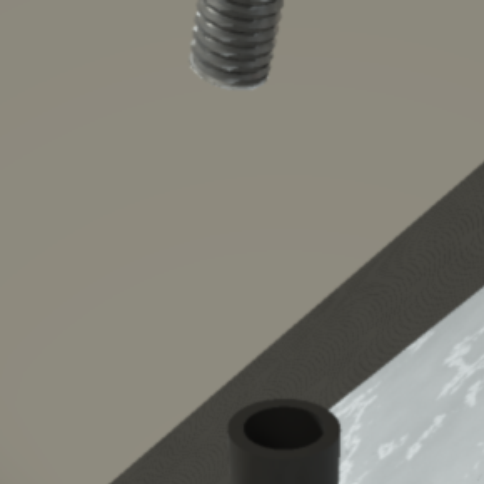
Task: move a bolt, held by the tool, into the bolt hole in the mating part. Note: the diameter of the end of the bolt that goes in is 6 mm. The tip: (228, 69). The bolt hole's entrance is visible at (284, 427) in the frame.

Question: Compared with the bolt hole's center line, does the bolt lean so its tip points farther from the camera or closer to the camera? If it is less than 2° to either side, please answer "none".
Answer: farther
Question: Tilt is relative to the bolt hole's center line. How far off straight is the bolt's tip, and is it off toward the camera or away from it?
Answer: 12°, away from the camera
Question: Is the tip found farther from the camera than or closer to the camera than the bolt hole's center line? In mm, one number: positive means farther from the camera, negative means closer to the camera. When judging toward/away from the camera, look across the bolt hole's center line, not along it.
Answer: -0.6
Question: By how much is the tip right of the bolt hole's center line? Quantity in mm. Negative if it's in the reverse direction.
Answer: -3.9
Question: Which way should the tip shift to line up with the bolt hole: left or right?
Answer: right
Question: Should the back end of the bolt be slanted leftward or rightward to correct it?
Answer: It should be slanted leftward.
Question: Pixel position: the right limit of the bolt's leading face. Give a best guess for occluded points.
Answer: (268, 77)
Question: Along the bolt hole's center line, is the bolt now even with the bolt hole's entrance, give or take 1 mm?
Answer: no
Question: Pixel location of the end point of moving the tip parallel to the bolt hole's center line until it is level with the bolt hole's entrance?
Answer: (240, 431)
